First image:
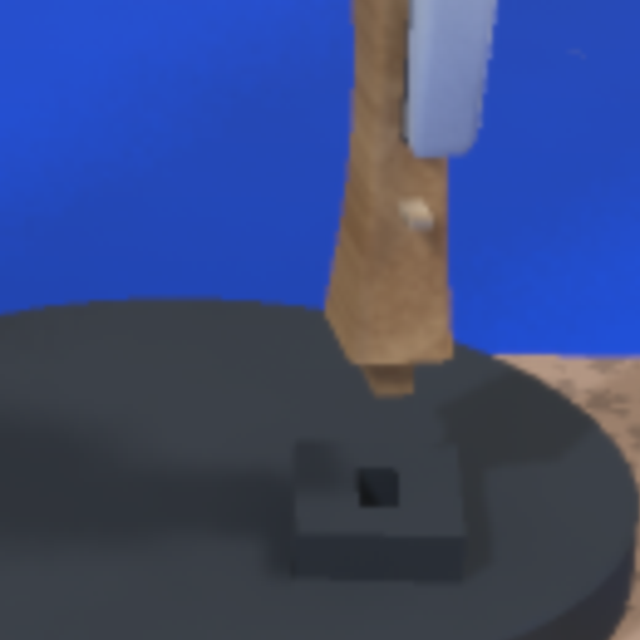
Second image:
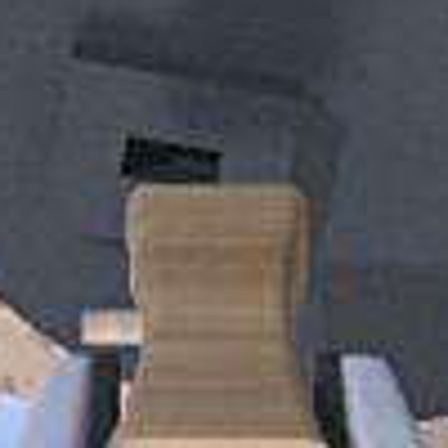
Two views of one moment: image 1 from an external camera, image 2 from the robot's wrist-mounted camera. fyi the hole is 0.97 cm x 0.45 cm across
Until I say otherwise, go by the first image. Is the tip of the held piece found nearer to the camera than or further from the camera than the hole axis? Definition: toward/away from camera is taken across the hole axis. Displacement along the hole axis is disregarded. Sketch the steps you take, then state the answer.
The first image: tip at (384, 378), hole at (378, 487)
The second image: tip at (217, 218), hole at (171, 164)
Let g be the gap along the axis, d the offset away from the first image's camera, and s the offset to the right in the first image
s ≈ 0.0 mm
In the first image it looks 11.9 mm out along the axis: 0.9 g + 0.43 d = 11.9
In the second image it looks 4.6 mm across the axis (right is positive): 0.98 d - 0.19 s = 4.6
Solving: g = 11.0 mm, d = 4.7 mm
=> further
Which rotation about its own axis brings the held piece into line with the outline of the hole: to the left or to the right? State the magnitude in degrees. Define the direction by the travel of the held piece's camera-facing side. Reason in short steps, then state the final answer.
Across its tip, its midline runs from (367, 379) to (402, 377)
Matched to the hole, that would run from (366, 378) to (402, 379)
So it's rolled about 11° to the right
=> left, 11°
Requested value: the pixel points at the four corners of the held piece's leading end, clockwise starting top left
(358, 362), (393, 360), (411, 394), (376, 396)
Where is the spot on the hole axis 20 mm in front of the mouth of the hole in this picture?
(388, 319)
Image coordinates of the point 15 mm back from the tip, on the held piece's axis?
(392, 250)
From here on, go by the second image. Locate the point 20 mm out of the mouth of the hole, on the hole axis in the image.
(166, 247)
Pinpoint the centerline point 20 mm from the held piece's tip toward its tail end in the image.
(217, 312)
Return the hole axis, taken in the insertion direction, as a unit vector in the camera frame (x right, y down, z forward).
[0.00, -0.34, 0.94]
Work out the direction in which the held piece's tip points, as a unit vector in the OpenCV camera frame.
[0.00, -0.34, 0.94]
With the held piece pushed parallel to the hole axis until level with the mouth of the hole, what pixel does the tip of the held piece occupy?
(217, 174)
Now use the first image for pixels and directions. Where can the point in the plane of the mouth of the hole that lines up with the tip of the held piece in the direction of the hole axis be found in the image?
(379, 469)
